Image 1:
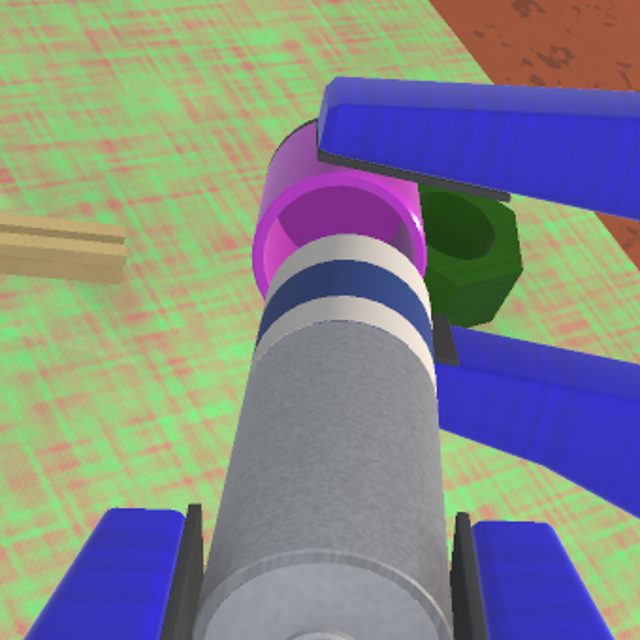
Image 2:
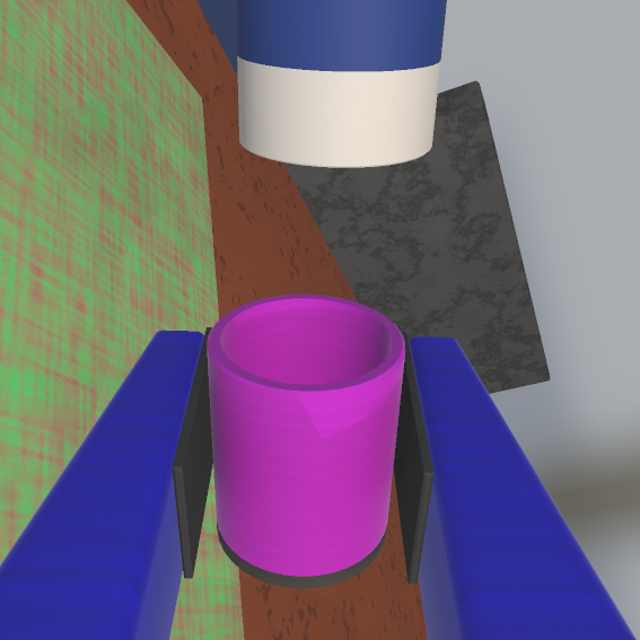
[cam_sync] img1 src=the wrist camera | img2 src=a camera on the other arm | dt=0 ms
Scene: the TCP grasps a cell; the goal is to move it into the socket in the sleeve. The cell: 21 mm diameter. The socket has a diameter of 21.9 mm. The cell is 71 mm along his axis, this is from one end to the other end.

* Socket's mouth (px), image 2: (306, 337)
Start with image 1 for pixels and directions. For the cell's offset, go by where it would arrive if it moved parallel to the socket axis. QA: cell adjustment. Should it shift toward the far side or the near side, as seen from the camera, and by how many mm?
Far side, 2.4 mm
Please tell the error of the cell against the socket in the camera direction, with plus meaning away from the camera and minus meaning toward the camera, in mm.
-2.4 mm
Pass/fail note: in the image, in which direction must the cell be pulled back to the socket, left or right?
Left
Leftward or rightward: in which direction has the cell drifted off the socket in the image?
Rightward
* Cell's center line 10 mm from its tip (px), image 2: (338, 45)
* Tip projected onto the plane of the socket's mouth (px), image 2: (327, 340)
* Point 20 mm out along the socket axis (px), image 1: (337, 315)
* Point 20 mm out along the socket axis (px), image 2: (310, 185)
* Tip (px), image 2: (335, 143)
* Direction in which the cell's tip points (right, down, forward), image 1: [0.05, -0.56, 0.83]
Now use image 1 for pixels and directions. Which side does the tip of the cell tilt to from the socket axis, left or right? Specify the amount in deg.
Right, 1°
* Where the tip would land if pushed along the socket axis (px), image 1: (348, 245)
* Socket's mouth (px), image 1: (338, 261)
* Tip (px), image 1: (347, 313)
